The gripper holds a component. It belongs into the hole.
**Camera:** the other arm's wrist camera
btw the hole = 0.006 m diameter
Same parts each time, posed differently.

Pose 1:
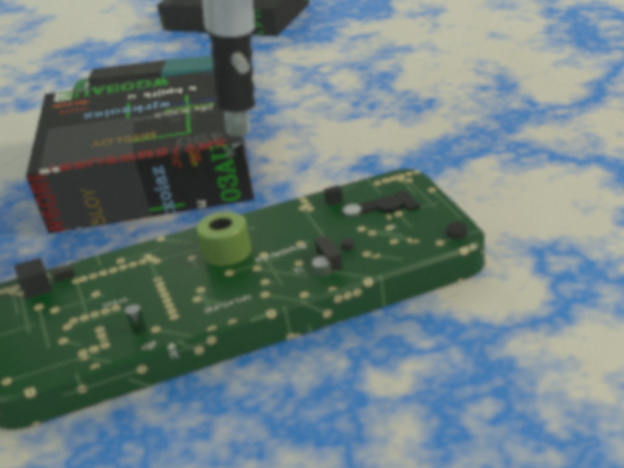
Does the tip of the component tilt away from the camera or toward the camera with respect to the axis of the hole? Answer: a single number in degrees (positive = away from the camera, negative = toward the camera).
5
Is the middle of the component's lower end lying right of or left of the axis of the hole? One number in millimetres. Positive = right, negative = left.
9
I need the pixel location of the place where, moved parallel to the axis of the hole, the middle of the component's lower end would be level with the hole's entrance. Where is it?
[254, 207]

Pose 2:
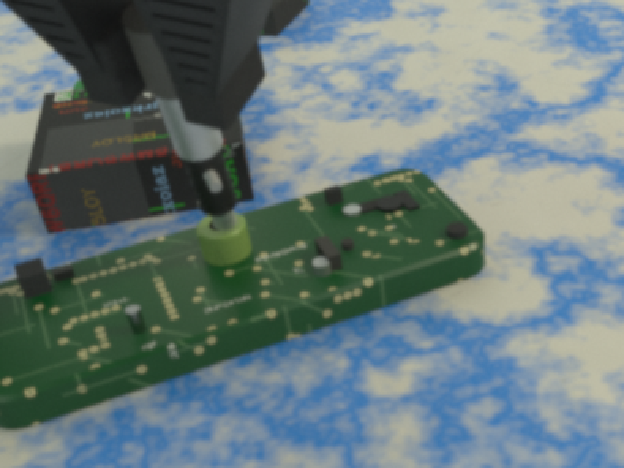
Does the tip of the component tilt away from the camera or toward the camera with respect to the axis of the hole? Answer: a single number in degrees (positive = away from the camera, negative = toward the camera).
15
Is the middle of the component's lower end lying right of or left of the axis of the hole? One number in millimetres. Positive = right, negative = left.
1
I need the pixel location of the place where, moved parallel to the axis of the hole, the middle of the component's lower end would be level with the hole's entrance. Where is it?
[226, 229]

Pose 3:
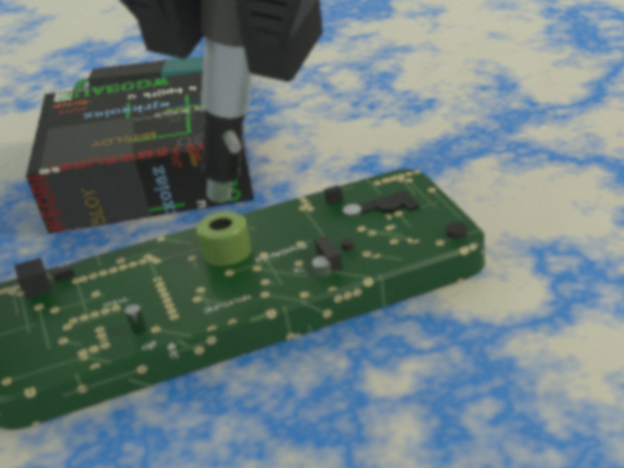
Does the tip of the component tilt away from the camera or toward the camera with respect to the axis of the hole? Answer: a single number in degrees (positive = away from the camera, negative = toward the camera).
10
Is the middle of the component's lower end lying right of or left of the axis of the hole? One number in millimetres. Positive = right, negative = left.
1
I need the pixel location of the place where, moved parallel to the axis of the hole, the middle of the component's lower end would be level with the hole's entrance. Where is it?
[224, 219]

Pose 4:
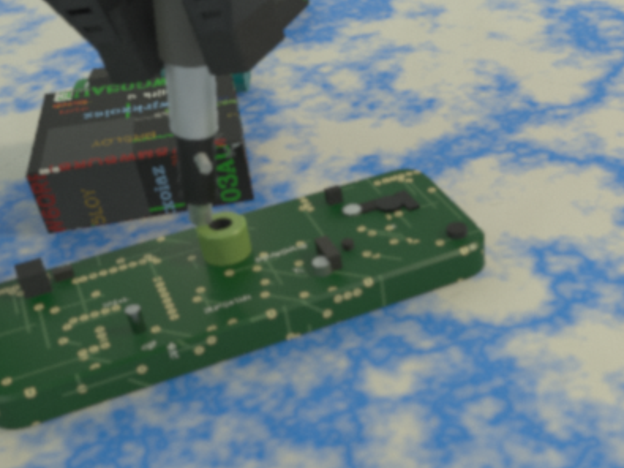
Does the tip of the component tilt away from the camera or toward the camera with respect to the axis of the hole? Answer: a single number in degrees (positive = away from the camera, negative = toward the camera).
5
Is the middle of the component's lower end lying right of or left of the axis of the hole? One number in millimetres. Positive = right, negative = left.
-4
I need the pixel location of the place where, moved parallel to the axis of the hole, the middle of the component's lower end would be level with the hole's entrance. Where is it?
[201, 223]

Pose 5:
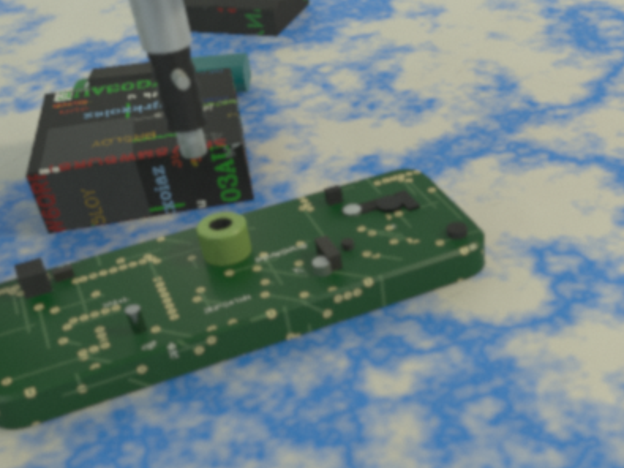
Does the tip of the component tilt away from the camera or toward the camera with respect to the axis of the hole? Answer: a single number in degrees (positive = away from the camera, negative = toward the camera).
0
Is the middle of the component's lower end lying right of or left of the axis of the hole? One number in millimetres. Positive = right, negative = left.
-2
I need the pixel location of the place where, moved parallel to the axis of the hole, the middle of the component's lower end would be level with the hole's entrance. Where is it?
[214, 230]

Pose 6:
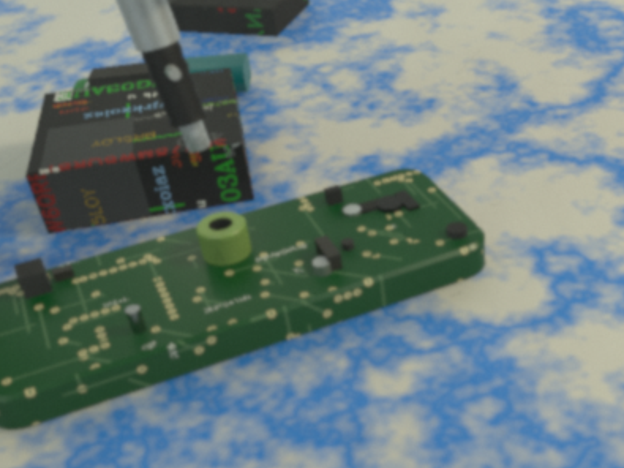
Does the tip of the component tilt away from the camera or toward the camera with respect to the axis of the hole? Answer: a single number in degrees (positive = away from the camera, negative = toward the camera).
-9
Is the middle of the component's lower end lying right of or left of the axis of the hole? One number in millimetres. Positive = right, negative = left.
0
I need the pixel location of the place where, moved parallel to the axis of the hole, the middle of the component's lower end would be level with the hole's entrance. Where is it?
[214, 205]

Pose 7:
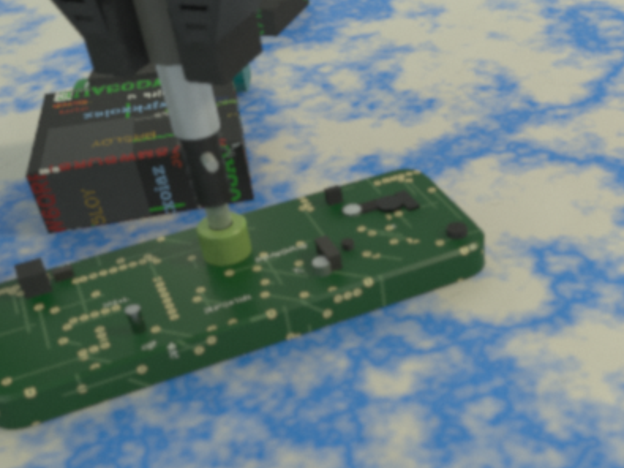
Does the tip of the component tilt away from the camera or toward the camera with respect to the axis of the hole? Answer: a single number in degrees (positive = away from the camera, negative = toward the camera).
0
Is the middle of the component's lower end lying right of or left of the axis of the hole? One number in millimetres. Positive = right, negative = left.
0
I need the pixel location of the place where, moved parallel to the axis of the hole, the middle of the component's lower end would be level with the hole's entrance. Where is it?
[220, 224]

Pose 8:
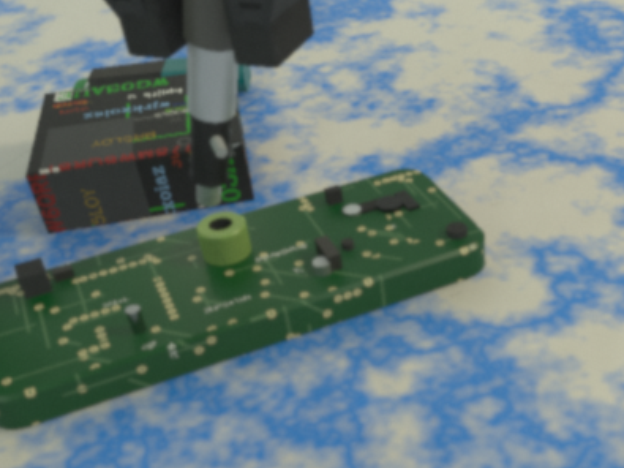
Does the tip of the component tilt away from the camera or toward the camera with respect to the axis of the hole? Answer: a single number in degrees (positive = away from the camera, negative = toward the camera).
10
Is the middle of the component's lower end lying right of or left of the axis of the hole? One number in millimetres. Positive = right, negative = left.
-1
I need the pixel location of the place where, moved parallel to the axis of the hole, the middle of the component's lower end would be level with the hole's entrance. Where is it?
[214, 224]
